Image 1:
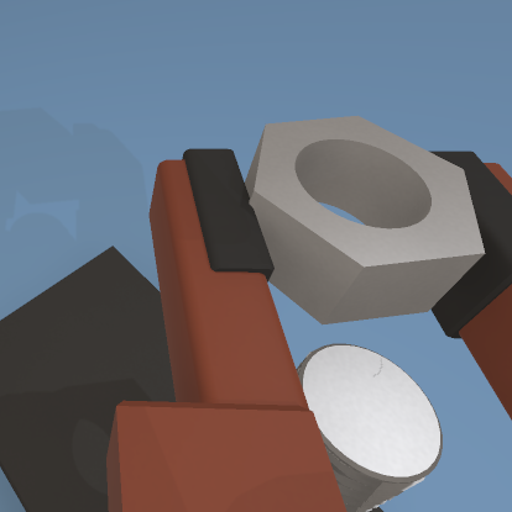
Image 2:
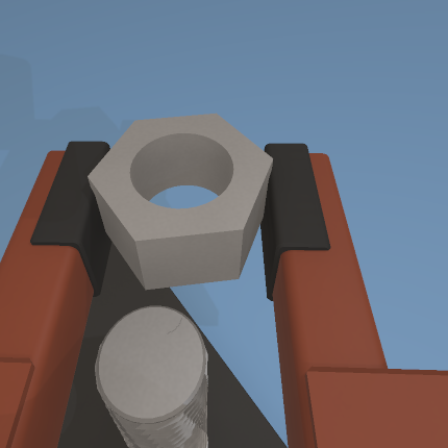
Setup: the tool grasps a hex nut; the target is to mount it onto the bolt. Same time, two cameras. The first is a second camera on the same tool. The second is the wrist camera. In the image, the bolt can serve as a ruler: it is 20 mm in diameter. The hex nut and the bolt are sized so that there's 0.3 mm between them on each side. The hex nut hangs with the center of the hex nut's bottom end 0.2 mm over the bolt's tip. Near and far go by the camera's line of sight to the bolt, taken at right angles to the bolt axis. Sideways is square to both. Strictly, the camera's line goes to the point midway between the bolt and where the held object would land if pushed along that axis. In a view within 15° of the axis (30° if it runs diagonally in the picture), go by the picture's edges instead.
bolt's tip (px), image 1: x=368, y=405
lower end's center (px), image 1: x=324, y=241
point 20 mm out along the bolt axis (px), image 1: x=439, y=342
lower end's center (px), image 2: x=185, y=219
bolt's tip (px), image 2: x=151, y=357
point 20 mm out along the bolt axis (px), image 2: x=138, y=304
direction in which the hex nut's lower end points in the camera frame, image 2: [0.02, 0.74, 0.67]
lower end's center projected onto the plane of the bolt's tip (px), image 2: x=185, y=220
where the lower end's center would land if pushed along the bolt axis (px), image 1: x=323, y=242

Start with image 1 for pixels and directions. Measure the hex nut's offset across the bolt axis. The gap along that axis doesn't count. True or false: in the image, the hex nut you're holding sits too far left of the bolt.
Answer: True

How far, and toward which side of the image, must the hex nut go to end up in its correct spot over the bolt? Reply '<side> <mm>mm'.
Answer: right 18.6mm

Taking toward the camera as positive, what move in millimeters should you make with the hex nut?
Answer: 23.1 mm

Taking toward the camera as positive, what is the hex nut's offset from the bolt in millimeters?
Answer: -23.1 mm

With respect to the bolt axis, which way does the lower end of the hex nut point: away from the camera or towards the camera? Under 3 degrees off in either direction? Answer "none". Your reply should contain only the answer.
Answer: none

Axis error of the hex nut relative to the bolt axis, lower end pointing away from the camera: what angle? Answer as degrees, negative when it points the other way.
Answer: 0

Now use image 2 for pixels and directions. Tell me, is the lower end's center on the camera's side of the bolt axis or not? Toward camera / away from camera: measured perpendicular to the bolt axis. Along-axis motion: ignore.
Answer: no
